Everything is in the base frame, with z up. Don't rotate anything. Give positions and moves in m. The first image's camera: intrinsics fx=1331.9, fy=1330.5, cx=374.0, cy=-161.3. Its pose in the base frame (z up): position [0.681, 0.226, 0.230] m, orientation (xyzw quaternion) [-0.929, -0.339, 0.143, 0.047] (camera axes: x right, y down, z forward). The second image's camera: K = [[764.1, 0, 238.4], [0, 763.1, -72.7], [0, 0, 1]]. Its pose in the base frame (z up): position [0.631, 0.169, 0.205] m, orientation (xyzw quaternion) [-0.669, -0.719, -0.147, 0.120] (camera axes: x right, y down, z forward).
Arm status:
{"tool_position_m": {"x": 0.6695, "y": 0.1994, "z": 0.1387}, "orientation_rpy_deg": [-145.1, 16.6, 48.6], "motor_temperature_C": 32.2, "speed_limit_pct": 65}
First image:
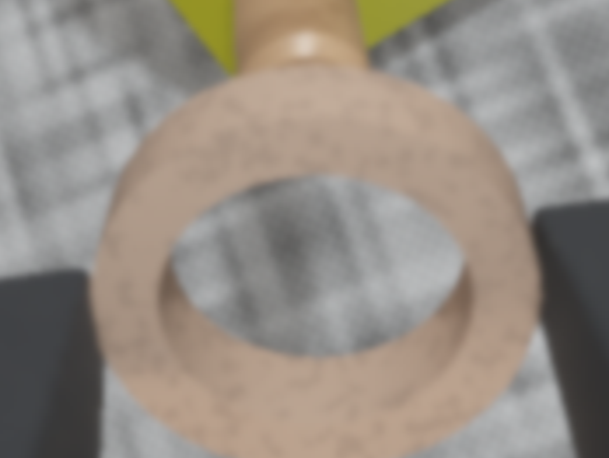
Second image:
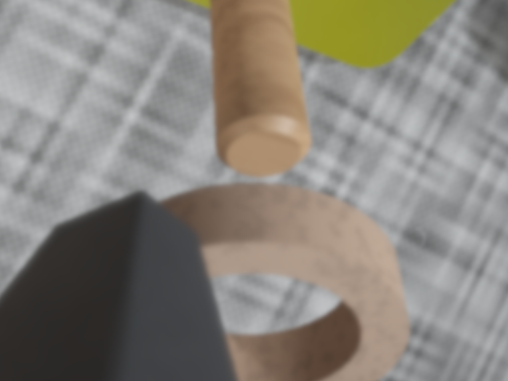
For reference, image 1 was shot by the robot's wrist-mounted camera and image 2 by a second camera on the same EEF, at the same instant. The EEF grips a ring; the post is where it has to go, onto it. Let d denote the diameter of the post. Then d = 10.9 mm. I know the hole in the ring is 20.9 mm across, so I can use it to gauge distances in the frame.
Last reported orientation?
[-145.1, 16.6, 48.6]
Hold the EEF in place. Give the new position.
{"x": 0.6695, "y": 0.1994, "z": 0.1387}
